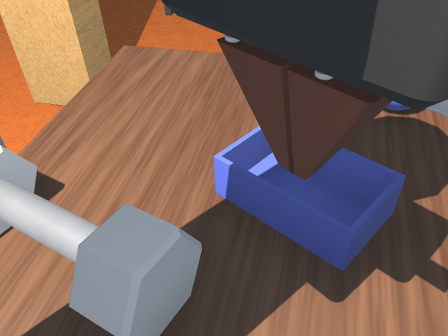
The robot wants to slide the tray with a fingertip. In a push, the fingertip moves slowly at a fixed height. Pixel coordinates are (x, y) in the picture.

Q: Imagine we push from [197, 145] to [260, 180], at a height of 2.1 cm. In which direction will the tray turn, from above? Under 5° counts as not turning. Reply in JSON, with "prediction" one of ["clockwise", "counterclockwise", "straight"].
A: {"prediction": "counterclockwise"}
